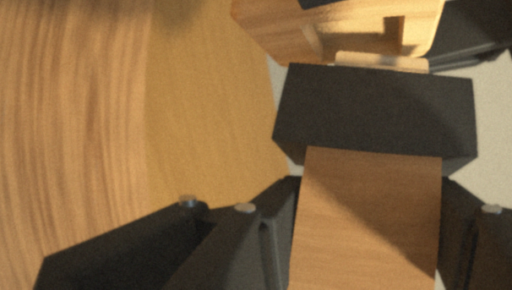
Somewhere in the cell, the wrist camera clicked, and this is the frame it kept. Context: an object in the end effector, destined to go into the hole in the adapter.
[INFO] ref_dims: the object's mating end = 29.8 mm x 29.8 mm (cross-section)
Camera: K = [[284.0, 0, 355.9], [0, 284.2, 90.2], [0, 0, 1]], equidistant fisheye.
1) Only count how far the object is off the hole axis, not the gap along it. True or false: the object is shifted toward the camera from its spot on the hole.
False
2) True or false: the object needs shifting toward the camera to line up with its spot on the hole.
True
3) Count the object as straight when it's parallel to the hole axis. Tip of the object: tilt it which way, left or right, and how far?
8.0° to the left
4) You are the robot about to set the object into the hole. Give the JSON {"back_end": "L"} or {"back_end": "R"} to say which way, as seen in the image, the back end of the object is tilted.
{"back_end": "L"}
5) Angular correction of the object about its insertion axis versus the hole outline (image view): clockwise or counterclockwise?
counterclockwise
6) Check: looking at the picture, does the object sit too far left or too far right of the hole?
Too far right
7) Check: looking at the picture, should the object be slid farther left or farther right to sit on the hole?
Farther left
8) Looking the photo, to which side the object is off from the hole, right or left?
Right
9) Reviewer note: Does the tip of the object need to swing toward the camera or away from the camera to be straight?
The tip needs to swing 12.3° toward the camera.
